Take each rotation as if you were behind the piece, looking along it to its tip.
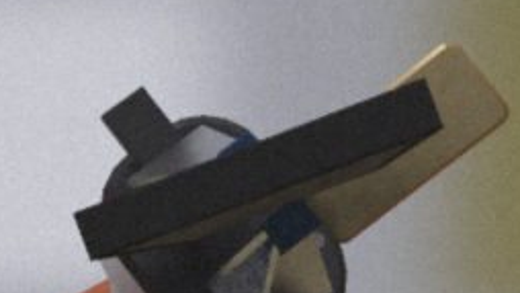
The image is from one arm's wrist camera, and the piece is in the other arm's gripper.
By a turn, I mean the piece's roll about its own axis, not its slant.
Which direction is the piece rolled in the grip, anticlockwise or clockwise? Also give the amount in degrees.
17 degrees anticlockwise
